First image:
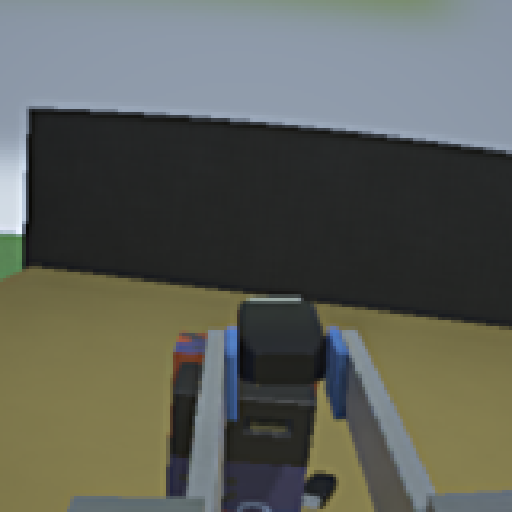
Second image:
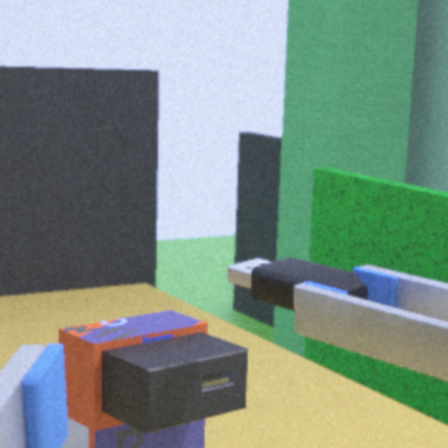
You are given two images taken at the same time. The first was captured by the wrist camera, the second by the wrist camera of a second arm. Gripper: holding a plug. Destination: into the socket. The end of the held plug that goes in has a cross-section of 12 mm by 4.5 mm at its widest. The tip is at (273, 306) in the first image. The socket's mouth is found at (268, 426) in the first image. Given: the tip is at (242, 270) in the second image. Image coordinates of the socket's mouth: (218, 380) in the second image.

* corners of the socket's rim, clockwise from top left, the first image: (245, 416), (293, 419), (291, 437), (244, 433)
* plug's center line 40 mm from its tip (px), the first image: (283, 365)
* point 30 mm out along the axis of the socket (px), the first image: (270, 481)
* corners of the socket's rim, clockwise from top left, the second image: (202, 375), (234, 368), (234, 384), (201, 392)
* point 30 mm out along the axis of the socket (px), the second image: (286, 407)
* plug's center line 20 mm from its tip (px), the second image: (292, 283)
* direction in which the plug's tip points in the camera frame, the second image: [-0.69, -0.21, 0.69]
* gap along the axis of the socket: 12.3 mm
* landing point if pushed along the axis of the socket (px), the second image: (215, 262)
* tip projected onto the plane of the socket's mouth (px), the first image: (272, 292)

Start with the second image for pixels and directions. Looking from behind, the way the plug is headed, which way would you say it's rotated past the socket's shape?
Counterclockwise.

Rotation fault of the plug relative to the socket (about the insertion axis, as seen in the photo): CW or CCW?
CCW

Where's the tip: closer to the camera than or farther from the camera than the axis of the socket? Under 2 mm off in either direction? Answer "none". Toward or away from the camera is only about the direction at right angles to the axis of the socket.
closer

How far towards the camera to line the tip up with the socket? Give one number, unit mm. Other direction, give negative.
-16.3

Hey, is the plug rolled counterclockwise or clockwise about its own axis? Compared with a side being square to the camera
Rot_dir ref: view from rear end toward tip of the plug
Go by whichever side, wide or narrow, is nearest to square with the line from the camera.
counterclockwise

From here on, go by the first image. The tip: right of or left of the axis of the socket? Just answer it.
right

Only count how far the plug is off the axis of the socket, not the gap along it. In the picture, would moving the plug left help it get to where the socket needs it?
Yes
